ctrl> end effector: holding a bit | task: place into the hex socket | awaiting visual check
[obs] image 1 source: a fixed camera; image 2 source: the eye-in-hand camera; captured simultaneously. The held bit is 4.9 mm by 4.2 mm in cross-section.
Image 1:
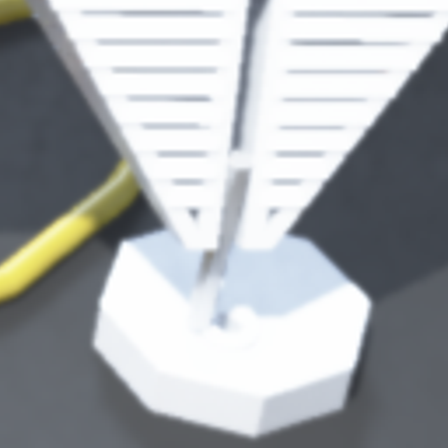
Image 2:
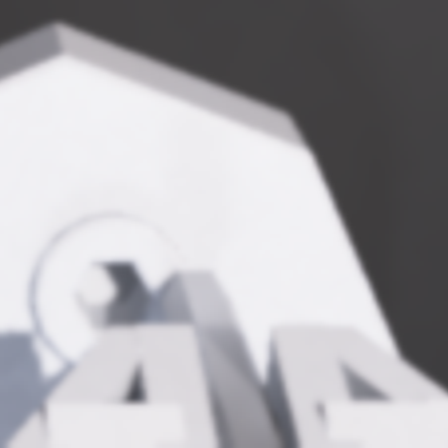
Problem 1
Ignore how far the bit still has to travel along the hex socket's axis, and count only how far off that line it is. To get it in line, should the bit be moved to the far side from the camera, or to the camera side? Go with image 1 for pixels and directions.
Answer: To the far side from the camera, 2 mm.
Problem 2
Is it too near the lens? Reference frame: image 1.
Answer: Yes
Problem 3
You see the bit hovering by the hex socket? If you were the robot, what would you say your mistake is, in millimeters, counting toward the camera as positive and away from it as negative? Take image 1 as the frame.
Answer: +2 mm
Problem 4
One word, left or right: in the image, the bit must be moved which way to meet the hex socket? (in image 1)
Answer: right
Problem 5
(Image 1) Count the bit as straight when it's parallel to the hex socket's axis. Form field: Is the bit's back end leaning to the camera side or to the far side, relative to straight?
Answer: The back end leans 3° to the camera side.
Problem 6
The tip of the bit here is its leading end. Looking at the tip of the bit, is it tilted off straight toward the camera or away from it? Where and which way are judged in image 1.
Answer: Away
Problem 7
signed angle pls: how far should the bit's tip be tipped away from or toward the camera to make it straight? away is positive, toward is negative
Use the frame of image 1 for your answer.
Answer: -3°
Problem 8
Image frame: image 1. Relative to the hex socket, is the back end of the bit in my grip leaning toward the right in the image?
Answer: Yes
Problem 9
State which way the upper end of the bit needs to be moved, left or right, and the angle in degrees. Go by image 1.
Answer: Left, 2 degrees
